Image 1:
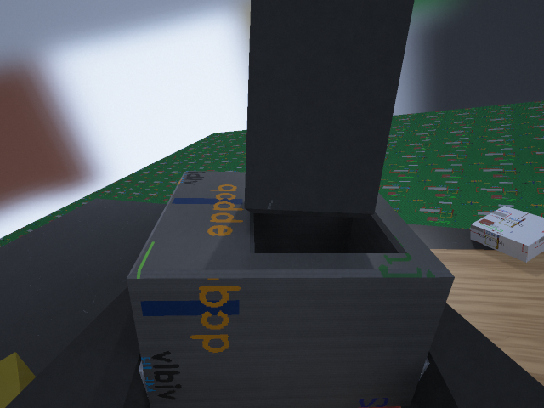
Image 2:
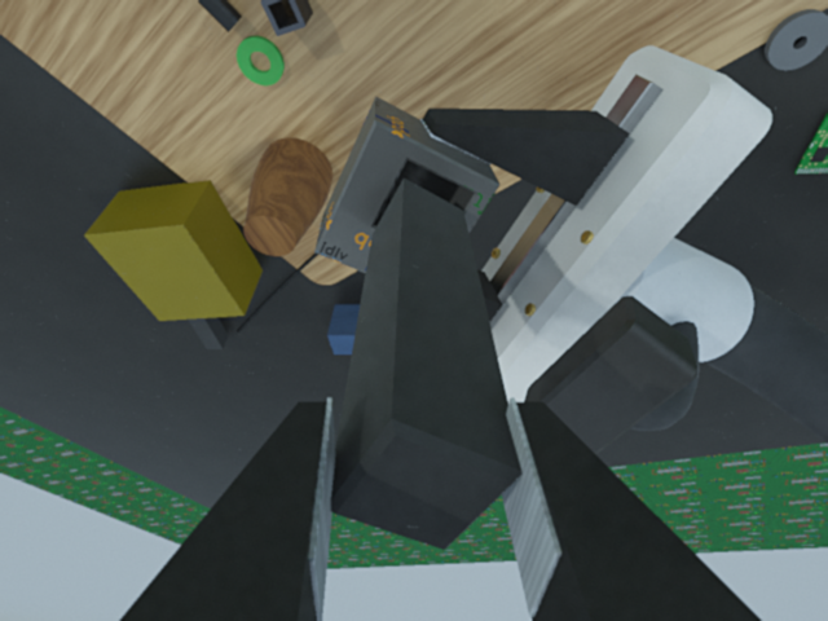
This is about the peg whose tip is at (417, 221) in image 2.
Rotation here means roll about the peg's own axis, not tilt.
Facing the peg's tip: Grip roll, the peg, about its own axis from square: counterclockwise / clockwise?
Counterclockwise
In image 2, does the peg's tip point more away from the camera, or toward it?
Away
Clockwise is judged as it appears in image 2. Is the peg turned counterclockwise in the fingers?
No
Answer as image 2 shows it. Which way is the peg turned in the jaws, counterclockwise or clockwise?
Clockwise
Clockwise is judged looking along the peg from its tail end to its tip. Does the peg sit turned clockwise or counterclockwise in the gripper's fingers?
Clockwise
